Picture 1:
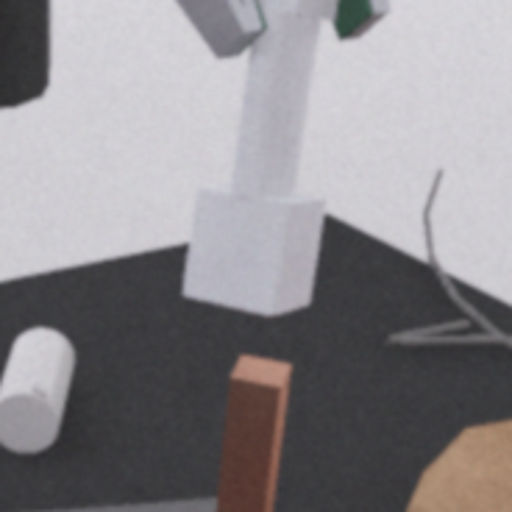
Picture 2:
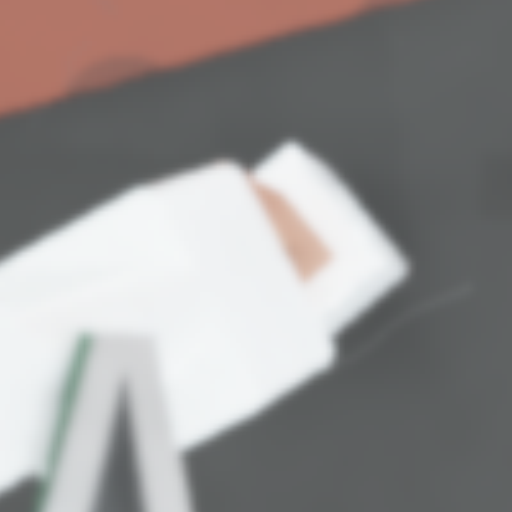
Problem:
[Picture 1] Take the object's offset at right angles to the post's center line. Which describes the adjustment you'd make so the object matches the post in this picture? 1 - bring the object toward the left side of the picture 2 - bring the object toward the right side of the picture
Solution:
2

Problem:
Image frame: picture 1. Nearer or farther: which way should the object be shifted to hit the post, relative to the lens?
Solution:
Nearer

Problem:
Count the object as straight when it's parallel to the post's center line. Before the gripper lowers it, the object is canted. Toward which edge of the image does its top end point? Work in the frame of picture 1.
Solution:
Right

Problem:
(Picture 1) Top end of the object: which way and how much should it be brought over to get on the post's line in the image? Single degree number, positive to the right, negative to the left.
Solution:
-2.1°

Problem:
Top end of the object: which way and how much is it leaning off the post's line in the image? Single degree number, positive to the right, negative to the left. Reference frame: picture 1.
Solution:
2.1°

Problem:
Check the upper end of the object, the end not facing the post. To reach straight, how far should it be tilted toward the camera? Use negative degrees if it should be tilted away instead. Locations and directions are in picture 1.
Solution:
13.6°
